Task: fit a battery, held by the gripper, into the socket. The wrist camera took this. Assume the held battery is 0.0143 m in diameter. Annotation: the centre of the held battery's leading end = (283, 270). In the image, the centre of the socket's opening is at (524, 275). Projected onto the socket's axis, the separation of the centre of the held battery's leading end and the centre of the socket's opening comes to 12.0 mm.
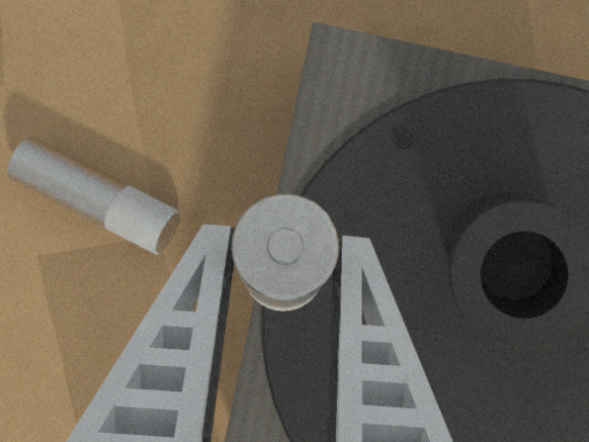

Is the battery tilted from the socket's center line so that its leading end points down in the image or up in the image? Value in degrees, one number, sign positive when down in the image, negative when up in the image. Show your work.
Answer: Leading end at (283, 270)
50 mm back along its center line: (285, 246)
If it were straight, that would be at (232, 302)
The difference has a component of 55.6 px up in the image
At about 7.48 px/mm, that's 55.6 / 7.48 = 7.4 mm
Its rear end leans asin(7.4 / 50) = 9° that way, so its leading end points down in the image
Answer: 9
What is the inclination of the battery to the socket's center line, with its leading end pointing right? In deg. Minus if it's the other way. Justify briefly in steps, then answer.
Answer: Leading end at (283, 270)
50 mm back along its center line: (285, 246)
If it were straight, that would be at (232, 302)
The difference has a component of 52.5 px right
At about 7.45 px/mm, that's 52.5 / 7.45 = 7.0 mm
Its rear end leans asin(7.0 / 50) = 8° that way, so its leading end points left
Answer: -8
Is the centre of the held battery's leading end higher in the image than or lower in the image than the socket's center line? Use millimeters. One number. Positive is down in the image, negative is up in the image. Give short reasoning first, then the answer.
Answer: Leading end at (283, 270), socket at (524, 275)
Gap along the axis ≈ 12.0 mm
Pushed straight in, it lands at (292, 264)
Its miss has a component of 9.2 px up in the image
Scale that way ≈ 5.36 px/mm
Offset = 9.2 / 5.36 = 1.7 mm
Answer: -1.7
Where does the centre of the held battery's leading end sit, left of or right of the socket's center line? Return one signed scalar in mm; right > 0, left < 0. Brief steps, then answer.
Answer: Leading end at (283, 270), socket at (524, 275)
Gap along the axis ≈ 12.0 mm
Pushed straight in, it lands at (292, 264)
Its miss has a component of 232.1 px left
Scale that way ≈ 5.37 px/mm
Offset = 232.1 / 5.37 = 43.2 mm
Answer: -43.2
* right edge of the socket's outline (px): (568, 275)
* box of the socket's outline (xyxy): [480, 231, 568, 318]
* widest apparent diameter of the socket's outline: 88 px
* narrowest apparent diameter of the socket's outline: 87 px
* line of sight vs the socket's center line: 7 degrees
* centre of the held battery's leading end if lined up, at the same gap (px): (529, 281)
